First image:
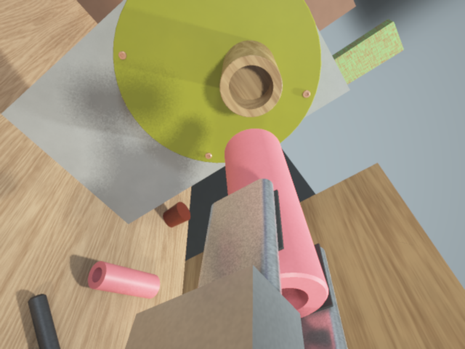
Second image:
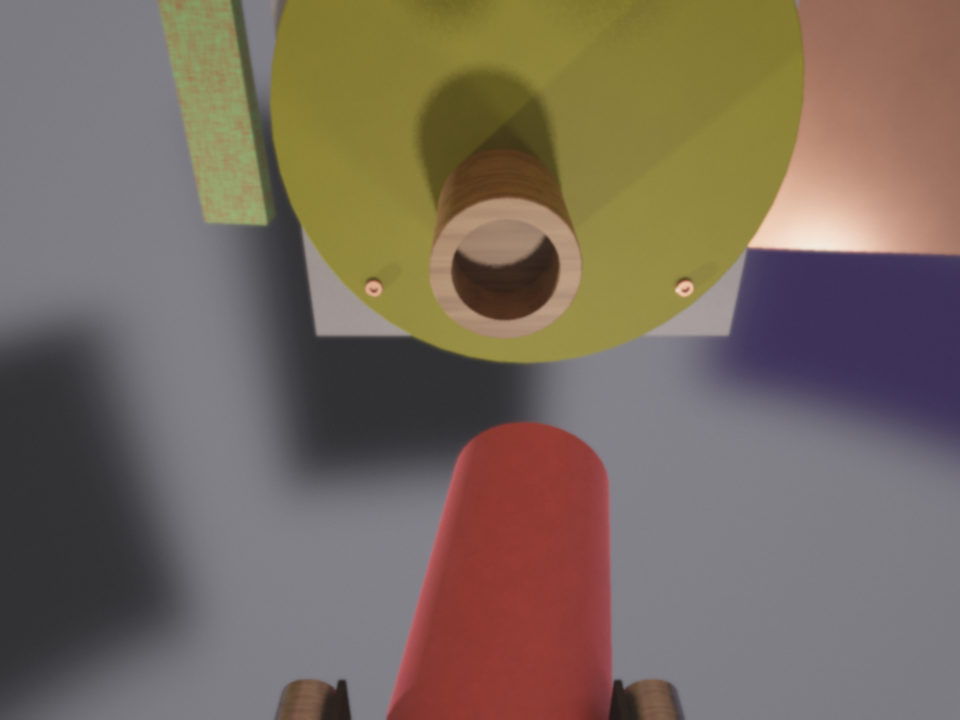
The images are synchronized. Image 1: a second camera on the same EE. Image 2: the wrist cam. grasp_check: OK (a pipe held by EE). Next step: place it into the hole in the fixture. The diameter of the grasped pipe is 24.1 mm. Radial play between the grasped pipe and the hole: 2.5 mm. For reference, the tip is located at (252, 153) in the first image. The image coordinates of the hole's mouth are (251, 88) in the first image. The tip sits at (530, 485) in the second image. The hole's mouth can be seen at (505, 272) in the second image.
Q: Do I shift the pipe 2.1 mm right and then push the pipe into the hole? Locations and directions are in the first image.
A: Not yet. Tilt the pipe's back end 4° left and 7° toward the camera, pivoting on its tip. Then make that move, and push it straight in.
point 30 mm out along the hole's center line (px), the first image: (252, 104)
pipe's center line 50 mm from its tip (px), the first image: (272, 248)
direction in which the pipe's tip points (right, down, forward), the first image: [-0.07, -0.63, 0.77]
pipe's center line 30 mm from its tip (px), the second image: (508, 653)
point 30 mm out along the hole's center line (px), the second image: (510, 325)
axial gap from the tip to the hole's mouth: 86.0 mm
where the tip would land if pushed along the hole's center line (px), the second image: (509, 265)
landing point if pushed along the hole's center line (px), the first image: (247, 88)
